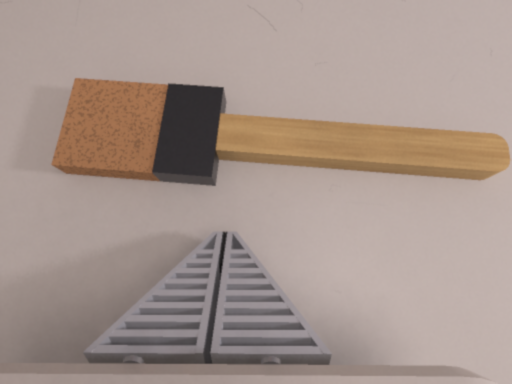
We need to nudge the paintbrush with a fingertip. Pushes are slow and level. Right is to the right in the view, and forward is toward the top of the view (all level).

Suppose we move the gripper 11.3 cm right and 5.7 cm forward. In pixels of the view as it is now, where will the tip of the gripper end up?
[473, 115]

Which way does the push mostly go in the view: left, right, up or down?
right

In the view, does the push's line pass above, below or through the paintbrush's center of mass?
Below it

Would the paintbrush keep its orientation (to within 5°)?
No

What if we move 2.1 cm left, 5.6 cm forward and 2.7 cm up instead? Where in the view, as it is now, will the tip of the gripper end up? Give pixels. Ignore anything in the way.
[169, 86]

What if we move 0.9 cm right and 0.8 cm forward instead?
[246, 220]
